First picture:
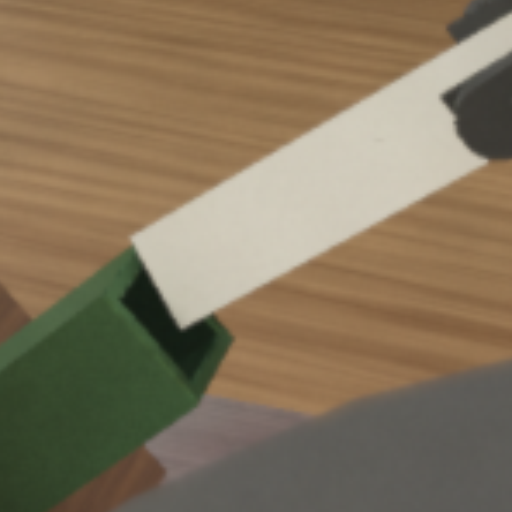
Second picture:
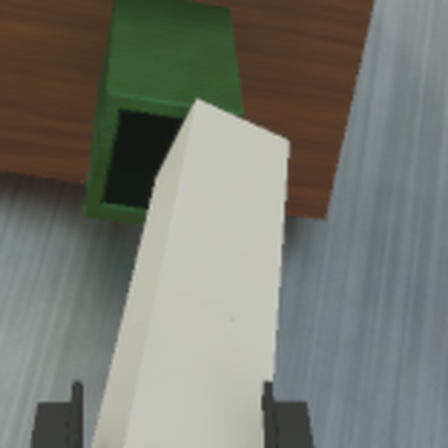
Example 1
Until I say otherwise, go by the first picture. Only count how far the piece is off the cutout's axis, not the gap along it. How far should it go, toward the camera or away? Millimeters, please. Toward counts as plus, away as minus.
+7 mm
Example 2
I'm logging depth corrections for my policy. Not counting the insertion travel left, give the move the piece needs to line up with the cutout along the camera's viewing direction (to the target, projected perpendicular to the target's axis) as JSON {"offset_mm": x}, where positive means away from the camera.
{"offset_mm": -7}
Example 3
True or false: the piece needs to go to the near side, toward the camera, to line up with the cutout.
True
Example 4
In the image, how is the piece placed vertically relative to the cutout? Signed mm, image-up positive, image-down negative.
+5 mm
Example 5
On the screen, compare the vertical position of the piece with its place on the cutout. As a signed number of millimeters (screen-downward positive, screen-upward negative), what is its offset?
-5 mm
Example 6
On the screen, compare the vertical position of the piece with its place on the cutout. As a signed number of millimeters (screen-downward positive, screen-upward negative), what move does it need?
+5 mm
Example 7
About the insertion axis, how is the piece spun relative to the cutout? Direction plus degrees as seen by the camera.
CW 14°
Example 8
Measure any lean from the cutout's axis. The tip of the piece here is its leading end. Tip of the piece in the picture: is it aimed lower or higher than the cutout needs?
higher
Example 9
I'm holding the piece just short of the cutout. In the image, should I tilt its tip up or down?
Down
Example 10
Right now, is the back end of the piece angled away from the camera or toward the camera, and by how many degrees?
Toward the camera, 6 degrees
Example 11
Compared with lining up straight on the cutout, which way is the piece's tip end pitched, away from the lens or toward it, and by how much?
Away from the lens, 6°
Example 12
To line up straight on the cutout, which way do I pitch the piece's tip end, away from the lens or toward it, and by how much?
Toward the lens, 6°
